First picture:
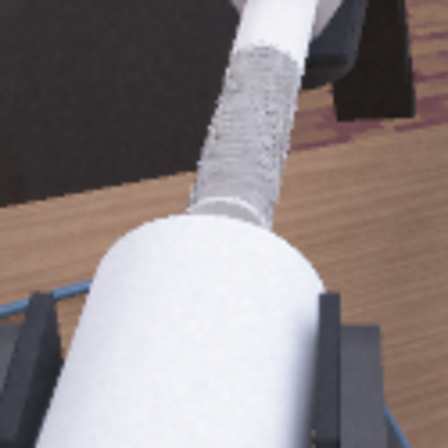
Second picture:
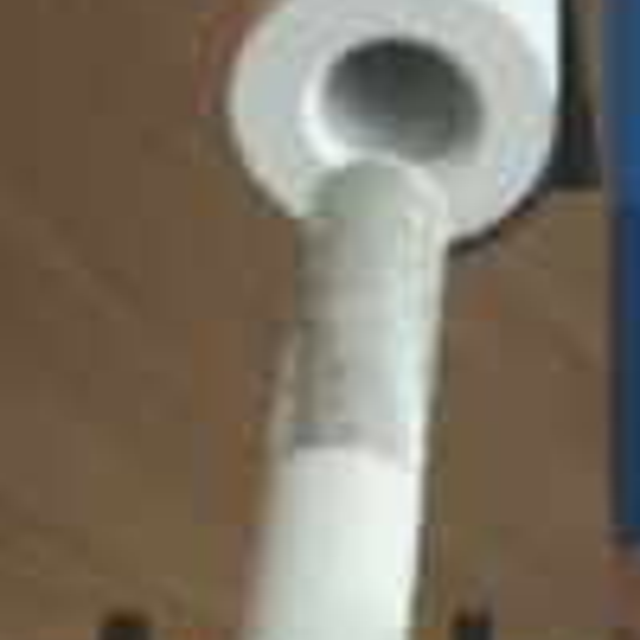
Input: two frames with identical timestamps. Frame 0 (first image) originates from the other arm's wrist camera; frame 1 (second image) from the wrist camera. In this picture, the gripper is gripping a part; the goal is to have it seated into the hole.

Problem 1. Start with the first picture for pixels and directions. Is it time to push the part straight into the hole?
Yes. It's lined up and straight, so slide it straight in.
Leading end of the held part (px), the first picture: [225, 233]
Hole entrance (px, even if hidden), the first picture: [210, 308]
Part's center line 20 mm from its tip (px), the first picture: [255, 110]
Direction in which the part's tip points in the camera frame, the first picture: [-0.06, 0.56, -0.83]
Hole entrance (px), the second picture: [393, 113]
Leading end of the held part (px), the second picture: [378, 210]
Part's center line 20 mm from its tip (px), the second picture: [350, 424]
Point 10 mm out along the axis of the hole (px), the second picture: [382, 203]
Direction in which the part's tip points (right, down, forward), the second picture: [-0.03, -0.58, 0.81]
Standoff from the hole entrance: 10.2 mm
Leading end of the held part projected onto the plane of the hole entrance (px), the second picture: [390, 118]
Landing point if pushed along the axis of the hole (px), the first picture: [206, 310]
